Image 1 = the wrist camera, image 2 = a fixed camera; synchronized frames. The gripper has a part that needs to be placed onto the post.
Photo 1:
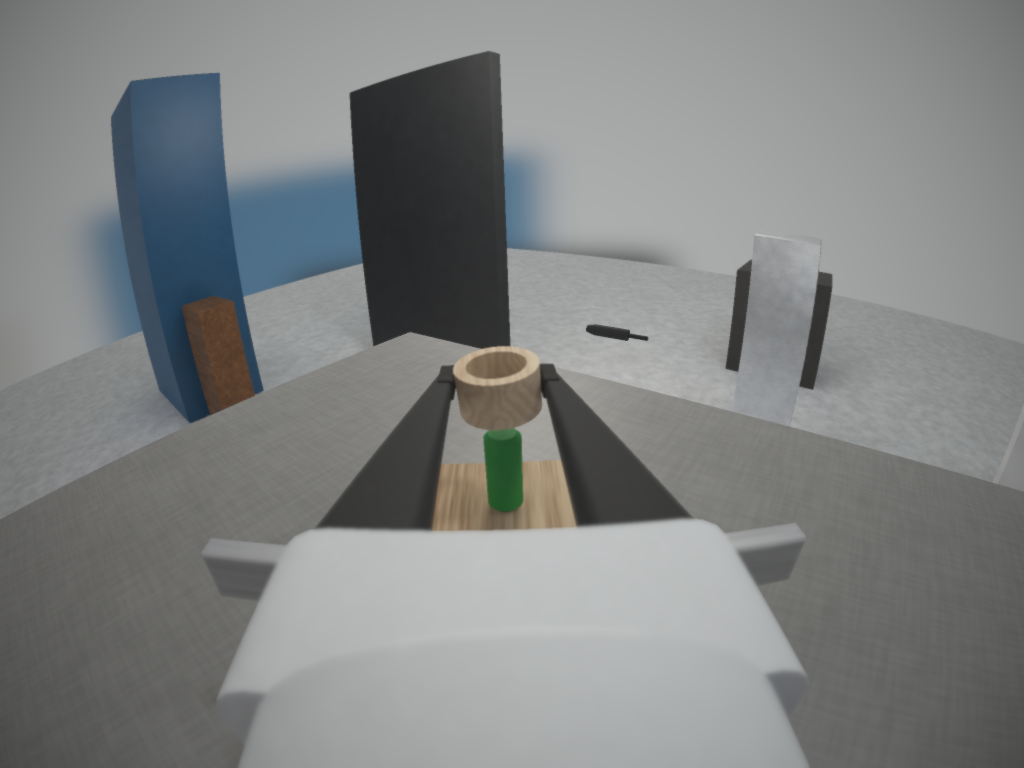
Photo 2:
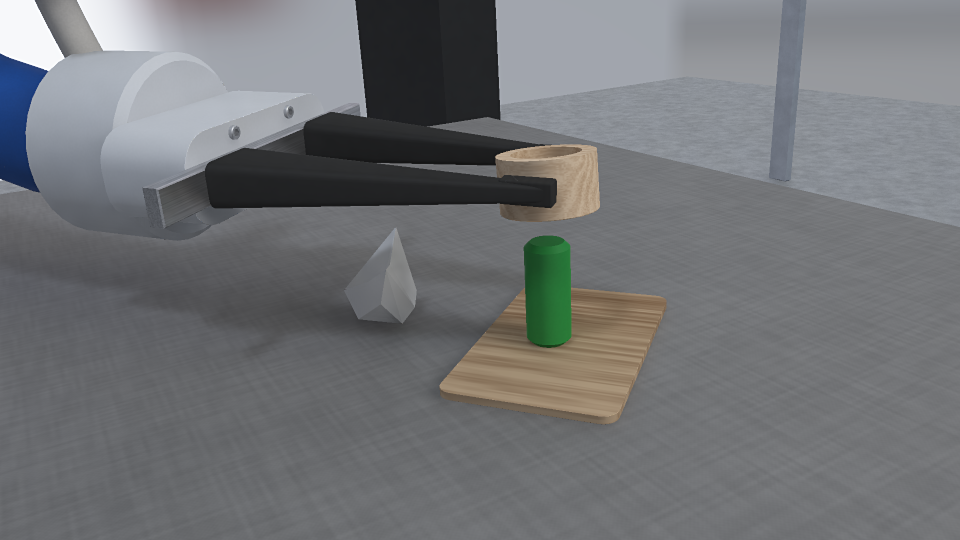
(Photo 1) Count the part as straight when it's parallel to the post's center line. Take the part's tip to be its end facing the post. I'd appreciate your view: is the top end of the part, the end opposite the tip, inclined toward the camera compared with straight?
Yes
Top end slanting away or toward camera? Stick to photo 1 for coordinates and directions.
toward
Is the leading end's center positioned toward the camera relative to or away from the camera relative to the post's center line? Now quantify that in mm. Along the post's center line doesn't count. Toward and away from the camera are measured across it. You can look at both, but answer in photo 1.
Away, 1.3 mm
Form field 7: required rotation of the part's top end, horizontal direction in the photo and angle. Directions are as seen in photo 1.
Right, 3°
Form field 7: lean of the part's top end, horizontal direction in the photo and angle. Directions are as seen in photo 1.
Left, 3°
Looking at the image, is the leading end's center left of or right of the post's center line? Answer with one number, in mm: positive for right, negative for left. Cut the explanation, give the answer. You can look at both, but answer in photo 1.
0.1
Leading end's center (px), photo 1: (501, 407)
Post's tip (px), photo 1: (502, 432)
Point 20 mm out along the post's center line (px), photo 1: (500, 387)
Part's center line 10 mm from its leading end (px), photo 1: (498, 385)
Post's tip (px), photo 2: (546, 240)
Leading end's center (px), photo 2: (549, 210)
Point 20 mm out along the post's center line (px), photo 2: (545, 182)
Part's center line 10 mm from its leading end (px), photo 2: (547, 180)
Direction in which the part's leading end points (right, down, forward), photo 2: [0.10, 0.96, 0.28]
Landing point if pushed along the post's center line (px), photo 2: (550, 241)
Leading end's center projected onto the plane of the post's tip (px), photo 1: (502, 430)
